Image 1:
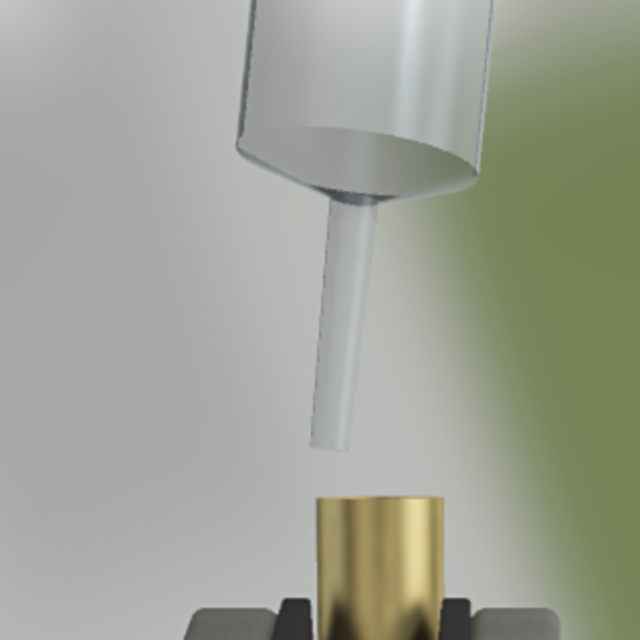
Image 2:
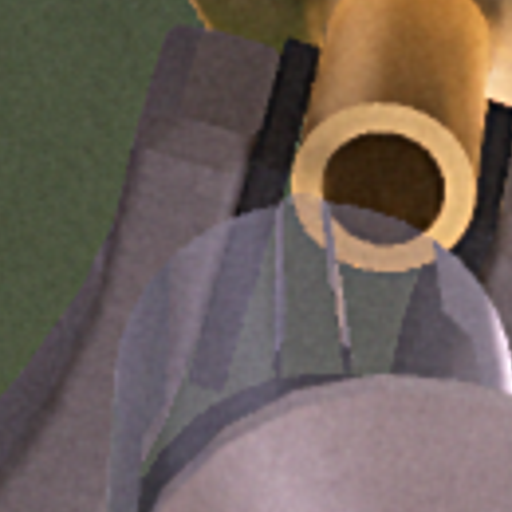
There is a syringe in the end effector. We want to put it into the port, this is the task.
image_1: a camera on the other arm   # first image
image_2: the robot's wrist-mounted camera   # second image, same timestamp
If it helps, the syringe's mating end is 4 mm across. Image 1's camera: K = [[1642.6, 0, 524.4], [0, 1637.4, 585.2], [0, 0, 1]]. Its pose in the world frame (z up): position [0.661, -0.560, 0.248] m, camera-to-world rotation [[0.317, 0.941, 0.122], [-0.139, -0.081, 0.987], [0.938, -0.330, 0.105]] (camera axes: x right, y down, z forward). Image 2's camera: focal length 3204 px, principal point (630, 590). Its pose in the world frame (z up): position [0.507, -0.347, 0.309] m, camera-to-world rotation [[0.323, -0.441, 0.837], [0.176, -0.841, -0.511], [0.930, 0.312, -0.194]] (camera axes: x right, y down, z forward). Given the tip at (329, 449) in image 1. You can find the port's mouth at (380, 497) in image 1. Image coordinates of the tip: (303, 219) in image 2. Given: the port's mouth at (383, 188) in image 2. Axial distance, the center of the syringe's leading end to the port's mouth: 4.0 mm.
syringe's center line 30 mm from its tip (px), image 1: (365, 85)
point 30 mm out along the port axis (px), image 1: (377, 127)
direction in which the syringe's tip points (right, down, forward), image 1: [-0.10, 1.00, -0.01]
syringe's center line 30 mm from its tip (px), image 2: (318, 443)
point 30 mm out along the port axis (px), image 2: (338, 438)
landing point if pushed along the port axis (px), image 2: (309, 190)
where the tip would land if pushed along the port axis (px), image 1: (329, 498)
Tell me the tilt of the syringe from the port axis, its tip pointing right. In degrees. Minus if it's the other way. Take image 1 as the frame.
-6
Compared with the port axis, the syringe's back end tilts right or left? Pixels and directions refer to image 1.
right
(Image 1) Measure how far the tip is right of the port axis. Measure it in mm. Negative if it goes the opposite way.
-4
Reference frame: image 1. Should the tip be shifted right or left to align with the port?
right
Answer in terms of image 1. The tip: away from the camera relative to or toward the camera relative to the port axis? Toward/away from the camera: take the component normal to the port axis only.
toward
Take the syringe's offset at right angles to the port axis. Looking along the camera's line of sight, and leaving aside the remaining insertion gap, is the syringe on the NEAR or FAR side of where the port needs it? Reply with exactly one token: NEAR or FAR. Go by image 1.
NEAR
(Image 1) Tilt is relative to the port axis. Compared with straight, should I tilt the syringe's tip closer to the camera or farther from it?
Farther from the camera.
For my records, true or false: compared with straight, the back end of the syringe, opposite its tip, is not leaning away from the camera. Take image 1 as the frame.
False
